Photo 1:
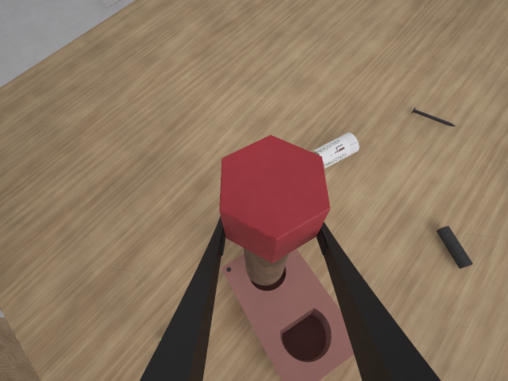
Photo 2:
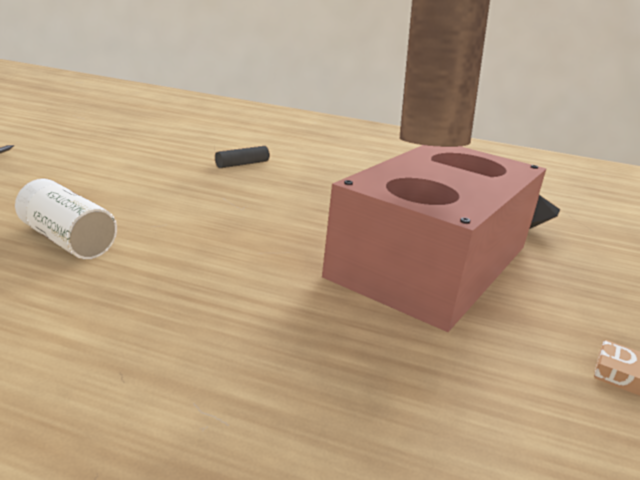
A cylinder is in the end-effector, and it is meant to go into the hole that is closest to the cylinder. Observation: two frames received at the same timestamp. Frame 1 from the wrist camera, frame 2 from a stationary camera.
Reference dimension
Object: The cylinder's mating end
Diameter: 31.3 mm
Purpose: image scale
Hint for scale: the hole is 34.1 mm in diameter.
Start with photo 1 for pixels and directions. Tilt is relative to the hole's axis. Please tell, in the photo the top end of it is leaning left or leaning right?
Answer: right
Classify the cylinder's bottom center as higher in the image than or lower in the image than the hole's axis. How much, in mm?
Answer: 1.4 mm lower
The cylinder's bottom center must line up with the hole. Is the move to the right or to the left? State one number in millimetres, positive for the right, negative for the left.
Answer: 0.0
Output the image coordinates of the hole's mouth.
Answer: (267, 271)
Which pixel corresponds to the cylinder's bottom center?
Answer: (264, 265)
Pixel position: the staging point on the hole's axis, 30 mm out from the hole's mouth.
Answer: (263, 262)
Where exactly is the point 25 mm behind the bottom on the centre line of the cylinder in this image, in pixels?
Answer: (265, 257)
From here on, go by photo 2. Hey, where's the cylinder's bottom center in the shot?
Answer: (434, 140)
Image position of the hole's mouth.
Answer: (422, 190)
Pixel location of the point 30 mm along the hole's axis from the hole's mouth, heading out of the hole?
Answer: (434, 126)
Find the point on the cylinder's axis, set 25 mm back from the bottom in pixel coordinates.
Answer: (441, 81)
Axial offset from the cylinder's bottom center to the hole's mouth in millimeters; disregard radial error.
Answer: 23.9 mm
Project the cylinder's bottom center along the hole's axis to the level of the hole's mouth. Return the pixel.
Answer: (424, 190)
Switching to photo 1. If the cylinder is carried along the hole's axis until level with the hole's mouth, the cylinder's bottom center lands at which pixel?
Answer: (267, 272)
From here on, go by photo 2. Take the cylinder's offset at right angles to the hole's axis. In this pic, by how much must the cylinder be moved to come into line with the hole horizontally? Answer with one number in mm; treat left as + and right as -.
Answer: +1.1 mm
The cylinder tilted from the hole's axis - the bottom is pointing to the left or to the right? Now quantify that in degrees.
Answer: 4° right
